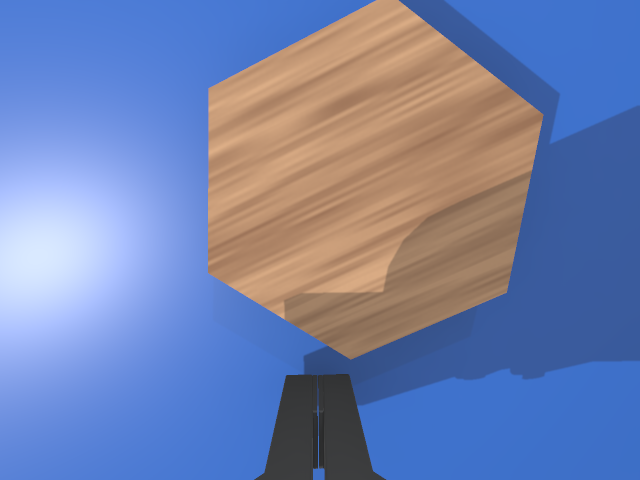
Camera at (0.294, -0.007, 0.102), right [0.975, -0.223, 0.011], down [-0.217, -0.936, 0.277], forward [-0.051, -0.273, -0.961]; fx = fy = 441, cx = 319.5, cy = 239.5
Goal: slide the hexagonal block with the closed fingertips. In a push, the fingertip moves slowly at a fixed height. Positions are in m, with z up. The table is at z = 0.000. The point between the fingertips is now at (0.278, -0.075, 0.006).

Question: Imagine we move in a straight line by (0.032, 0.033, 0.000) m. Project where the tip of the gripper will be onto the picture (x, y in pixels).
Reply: (420, 252)

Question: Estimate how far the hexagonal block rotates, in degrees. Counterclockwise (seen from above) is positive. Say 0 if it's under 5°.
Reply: 28

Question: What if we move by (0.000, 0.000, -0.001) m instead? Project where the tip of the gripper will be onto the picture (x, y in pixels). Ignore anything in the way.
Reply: (316, 398)
